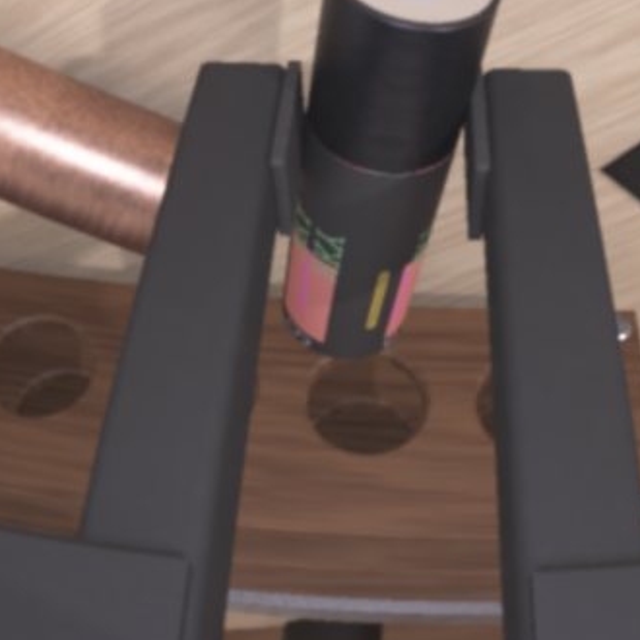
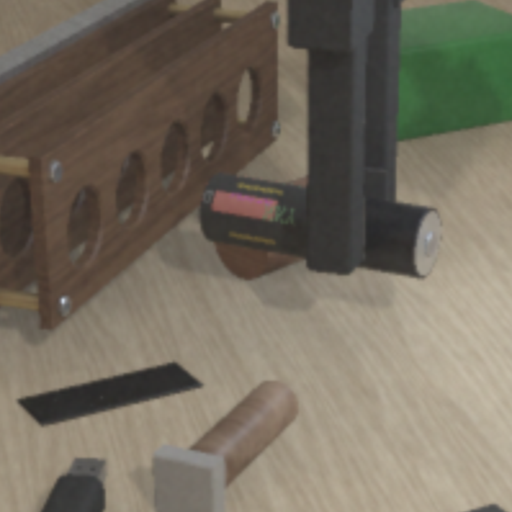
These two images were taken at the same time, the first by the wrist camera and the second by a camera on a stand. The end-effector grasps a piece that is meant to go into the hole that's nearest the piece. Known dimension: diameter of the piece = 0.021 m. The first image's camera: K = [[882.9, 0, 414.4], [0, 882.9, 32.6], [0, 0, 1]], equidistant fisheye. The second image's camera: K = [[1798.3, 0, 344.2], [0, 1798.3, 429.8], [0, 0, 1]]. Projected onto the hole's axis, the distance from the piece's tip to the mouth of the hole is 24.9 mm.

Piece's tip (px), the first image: (343, 308)
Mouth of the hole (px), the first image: (365, 398)
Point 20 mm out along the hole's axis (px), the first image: (368, 343)
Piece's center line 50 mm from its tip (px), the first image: (388, 96)
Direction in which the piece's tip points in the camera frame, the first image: [-0.18, 0.78, 0.60]
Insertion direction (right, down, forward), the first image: [-0.07, 0.79, 0.61]
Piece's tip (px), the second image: (215, 207)
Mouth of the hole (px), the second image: (133, 190)
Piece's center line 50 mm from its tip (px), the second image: (365, 232)
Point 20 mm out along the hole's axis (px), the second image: (194, 198)
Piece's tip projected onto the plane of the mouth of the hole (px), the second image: (140, 197)
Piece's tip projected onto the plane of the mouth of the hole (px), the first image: (342, 380)

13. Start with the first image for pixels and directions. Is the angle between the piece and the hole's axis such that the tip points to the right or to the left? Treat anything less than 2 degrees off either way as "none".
Left

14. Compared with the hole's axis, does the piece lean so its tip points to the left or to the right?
Left

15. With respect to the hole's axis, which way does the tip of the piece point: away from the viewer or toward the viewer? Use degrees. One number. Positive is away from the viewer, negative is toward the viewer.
1

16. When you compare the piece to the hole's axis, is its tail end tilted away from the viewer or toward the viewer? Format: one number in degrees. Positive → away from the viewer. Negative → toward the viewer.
-1

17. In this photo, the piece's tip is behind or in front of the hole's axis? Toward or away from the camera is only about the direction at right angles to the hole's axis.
Behind

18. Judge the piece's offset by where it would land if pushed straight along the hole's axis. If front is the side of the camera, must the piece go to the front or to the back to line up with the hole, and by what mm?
To the front, 4 mm.

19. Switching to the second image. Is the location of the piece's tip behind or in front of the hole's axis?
Behind

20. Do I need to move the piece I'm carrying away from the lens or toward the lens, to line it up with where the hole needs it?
I need to move it toward the lens.
